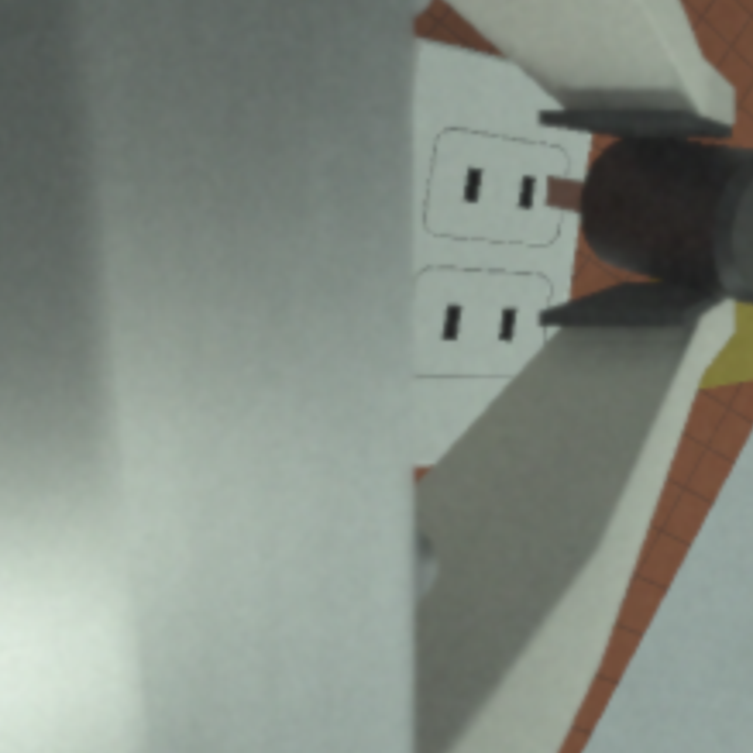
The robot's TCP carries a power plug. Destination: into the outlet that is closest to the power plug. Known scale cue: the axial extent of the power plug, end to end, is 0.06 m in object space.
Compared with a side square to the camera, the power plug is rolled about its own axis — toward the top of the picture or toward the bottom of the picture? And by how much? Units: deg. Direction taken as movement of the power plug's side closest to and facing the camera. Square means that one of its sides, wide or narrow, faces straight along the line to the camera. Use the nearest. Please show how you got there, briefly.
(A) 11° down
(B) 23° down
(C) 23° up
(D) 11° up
Across its leading end, its midline runs from [575, 204] to [577, 174]
Square to the camera, that would run from [573, 204] to [580, 175]
So it's rolled about 11° toward the bottom of the picture
Answer: A

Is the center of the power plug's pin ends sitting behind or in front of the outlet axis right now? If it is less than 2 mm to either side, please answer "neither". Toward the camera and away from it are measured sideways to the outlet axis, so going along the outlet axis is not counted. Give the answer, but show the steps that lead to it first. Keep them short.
Leading end at [576, 189], outlet at [500, 188]
Gap along the axis ≈ 40.3 mm
Pushed straight in, it lands at [504, 189]
Its miss has a component of 3.6 px away from the viewer
Scale that way ≈ 4.29 px/mm
Offset = 3.6 / 4.29 = 0.8 mm
Answer: neither

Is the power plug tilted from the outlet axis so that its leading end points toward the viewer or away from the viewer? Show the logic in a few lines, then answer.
Leading end at [576, 189]
50 mm back along its center line: [741, 222]
If it were straight, that would be at [707, 190]
The difference has a component of 38.1 px away from the viewer
At about 5.0 px/mm, that's 38.1 / 5.0 = 7.6 mm
Its back end leans asin(7.6 / 50) = 9° that way, so its leading end points toward the viewer
Answer: toward

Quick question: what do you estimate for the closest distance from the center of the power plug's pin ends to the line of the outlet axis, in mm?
0.8 mm
